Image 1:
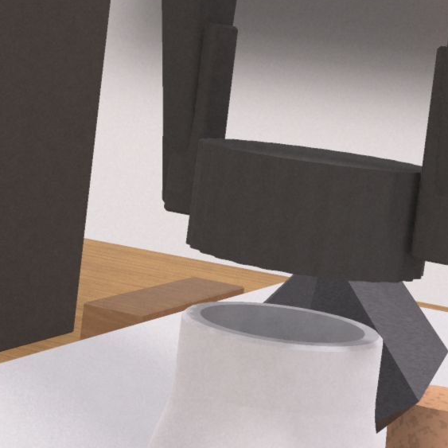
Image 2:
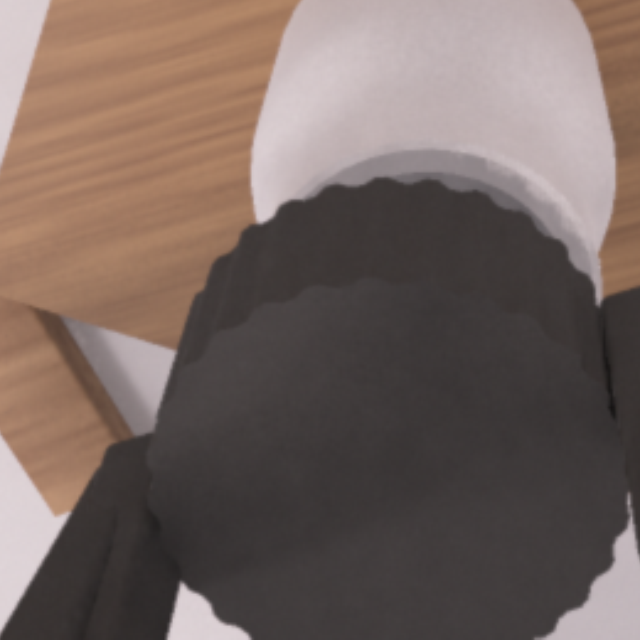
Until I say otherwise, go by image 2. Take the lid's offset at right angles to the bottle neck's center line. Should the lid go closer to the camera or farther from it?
Closer
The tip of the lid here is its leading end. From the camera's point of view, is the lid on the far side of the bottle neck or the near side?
The far side
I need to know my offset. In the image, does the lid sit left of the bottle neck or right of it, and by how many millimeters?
Left of it, 2 mm
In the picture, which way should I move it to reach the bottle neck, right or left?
right
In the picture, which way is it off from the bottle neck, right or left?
left
